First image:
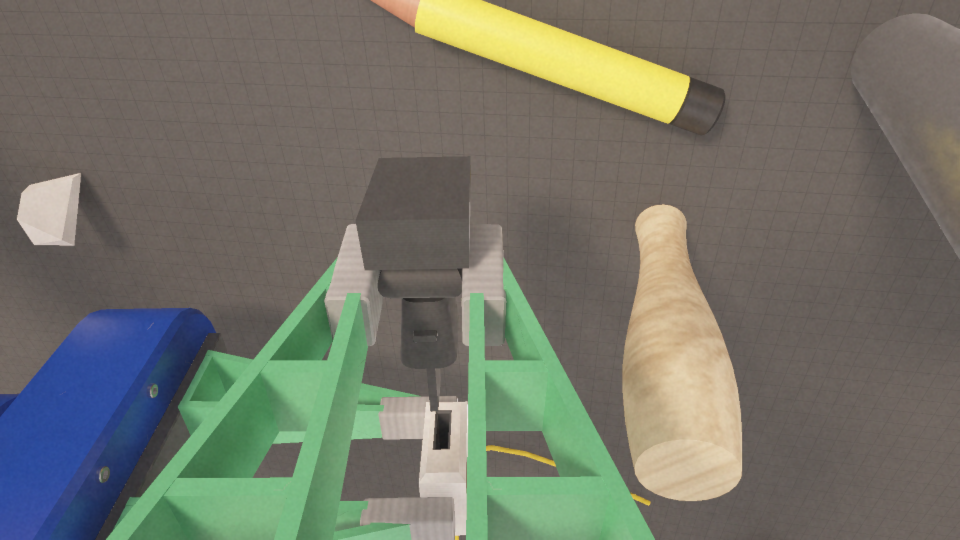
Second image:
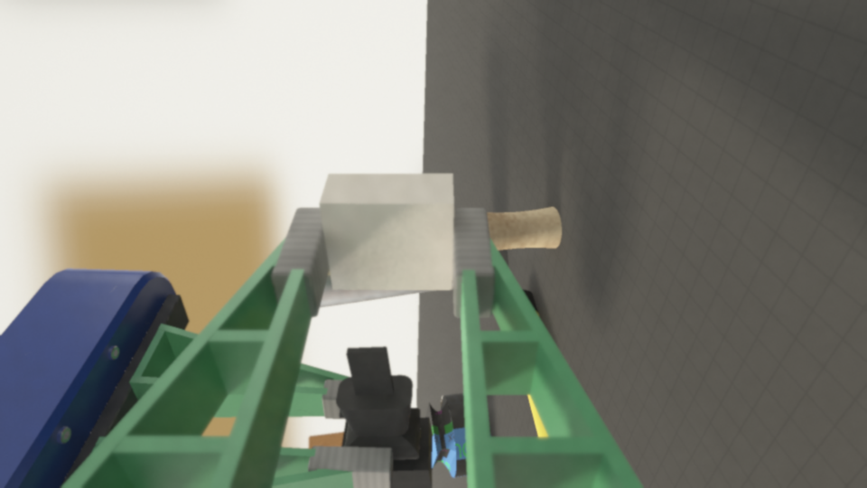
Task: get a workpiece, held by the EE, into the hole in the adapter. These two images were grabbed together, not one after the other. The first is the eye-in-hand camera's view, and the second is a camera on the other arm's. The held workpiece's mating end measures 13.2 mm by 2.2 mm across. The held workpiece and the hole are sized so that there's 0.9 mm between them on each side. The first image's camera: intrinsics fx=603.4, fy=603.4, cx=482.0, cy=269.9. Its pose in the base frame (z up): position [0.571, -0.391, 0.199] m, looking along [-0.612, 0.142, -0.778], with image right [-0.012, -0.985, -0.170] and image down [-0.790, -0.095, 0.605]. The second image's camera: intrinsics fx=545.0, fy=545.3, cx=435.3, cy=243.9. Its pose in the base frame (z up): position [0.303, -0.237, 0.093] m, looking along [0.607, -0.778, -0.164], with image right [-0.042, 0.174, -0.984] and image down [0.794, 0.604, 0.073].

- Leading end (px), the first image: (435, 395)
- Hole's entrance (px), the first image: (442, 429)
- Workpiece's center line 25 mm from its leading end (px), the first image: (430, 325)
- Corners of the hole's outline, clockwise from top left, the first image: (437, 411), (449, 411), (447, 447), (435, 447)
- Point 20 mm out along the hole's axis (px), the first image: (439, 386)
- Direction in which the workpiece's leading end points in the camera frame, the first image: [0.02, 0.85, 0.53]
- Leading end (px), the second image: (366, 349)
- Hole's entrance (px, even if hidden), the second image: (403, 279)
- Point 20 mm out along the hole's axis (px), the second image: (405, 328)
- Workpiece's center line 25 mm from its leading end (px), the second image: (376, 398)
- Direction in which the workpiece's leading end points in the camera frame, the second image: [-0.06, -0.80, -0.60]
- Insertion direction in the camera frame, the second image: [0.00, -0.79, -0.61]
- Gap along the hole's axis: 30 mm
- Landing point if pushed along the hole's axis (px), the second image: (358, 279)
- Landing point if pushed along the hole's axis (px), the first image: (440, 462)
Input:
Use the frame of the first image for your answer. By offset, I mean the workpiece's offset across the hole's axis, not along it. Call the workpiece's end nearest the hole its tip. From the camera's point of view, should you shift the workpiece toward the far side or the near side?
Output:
The far side
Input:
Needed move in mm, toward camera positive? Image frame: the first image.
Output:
-13 mm
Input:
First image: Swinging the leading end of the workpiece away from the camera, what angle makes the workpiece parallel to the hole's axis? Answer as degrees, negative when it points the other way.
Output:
3
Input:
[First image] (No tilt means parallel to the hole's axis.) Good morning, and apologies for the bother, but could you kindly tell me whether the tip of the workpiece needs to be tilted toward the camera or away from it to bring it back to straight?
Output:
Away
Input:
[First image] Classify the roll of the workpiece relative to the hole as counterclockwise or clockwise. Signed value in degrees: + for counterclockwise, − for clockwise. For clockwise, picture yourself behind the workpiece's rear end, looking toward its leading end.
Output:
0
